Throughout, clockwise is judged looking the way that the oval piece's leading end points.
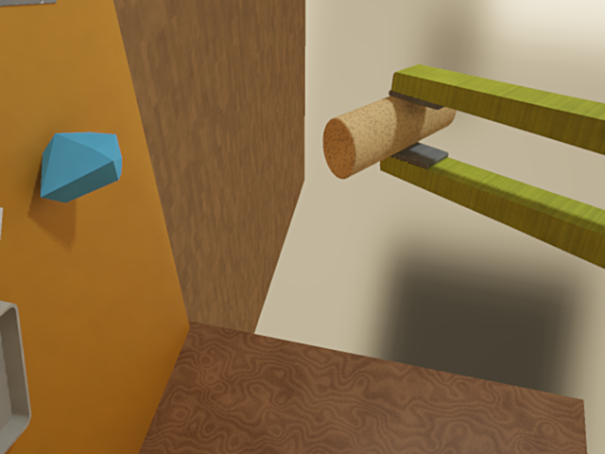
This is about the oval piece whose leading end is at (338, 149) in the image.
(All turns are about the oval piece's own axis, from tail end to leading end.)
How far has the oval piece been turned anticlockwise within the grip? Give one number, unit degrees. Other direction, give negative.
-14

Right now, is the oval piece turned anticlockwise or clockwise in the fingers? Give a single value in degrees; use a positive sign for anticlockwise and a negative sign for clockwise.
-14
